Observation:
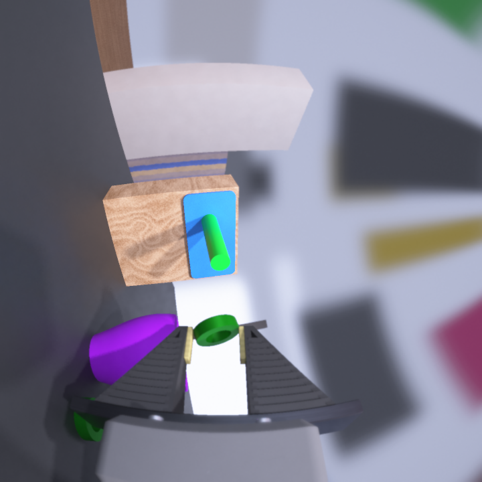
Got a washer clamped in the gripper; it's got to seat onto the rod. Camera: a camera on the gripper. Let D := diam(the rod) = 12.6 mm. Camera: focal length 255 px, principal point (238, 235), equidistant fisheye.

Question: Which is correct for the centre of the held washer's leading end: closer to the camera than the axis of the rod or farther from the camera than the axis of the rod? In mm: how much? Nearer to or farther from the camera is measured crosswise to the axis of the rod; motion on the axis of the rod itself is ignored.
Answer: farther, 3.5 mm
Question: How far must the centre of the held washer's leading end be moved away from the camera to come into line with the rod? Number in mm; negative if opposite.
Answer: -3.5
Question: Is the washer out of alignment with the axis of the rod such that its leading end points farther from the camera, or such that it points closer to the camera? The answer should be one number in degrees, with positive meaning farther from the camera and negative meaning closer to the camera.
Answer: -14
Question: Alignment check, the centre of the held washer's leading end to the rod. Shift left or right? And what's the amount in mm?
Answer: right, 11.2 mm
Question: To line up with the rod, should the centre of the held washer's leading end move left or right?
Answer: right
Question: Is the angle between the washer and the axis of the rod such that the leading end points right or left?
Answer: left
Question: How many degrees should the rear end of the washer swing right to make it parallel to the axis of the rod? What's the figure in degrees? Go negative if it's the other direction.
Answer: -7
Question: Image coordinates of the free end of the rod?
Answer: (220, 262)
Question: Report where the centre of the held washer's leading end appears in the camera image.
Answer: (214, 325)
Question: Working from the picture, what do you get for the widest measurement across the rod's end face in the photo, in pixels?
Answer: 20 px
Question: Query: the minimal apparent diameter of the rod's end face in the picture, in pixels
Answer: 16 px
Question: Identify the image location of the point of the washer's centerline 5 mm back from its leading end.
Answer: (217, 334)
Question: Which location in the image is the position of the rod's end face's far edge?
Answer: (222, 270)
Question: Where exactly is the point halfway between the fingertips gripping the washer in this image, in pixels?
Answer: (216, 330)
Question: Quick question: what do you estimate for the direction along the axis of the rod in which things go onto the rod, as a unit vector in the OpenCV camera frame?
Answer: [-0.22, -0.51, 0.83]
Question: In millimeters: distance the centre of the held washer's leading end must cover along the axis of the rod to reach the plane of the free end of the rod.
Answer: 44.1 mm
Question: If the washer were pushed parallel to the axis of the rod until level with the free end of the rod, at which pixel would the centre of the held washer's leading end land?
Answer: (203, 271)
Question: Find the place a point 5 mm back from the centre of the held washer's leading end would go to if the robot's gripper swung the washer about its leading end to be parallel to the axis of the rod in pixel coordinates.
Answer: (216, 333)
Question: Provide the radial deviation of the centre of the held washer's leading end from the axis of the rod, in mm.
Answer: 11.7 mm
